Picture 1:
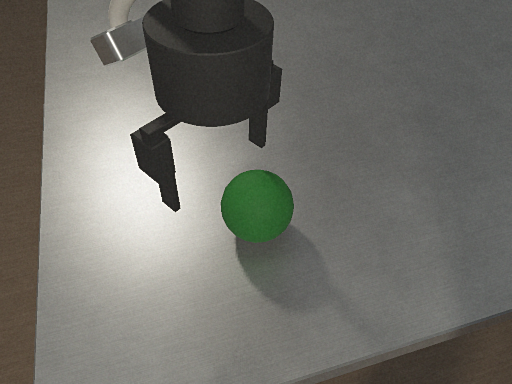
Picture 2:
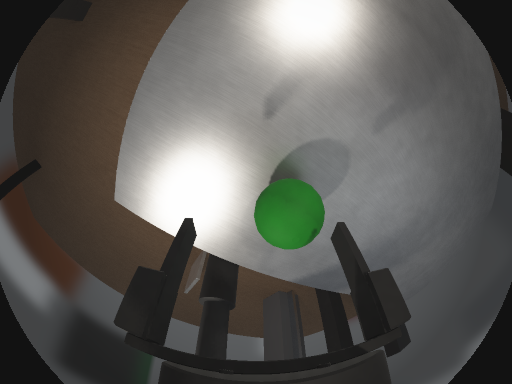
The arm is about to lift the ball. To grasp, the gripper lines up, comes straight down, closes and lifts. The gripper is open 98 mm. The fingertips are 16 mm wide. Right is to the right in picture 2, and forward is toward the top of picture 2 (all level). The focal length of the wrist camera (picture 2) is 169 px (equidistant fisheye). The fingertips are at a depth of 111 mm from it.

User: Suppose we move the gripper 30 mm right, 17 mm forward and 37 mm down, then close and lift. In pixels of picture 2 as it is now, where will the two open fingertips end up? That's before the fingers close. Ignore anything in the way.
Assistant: (240, 178) and (352, 184)

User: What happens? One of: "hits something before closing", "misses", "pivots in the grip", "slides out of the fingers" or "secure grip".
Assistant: misses

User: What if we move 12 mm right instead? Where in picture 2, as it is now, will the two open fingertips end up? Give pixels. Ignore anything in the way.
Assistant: (211, 226) and (346, 228)

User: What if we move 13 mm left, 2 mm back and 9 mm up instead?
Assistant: (175, 235) and (320, 241)

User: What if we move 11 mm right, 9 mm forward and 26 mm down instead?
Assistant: (216, 195) and (337, 200)

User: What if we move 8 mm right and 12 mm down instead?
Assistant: (209, 215) and (336, 218)

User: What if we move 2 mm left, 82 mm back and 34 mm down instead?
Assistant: (217, 258) and (301, 260)

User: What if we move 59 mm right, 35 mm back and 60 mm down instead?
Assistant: (272, 213) and (351, 214)

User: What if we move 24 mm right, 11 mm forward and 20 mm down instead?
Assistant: (231, 197) and (353, 201)

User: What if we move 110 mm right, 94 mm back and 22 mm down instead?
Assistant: (313, 271) and (375, 262)
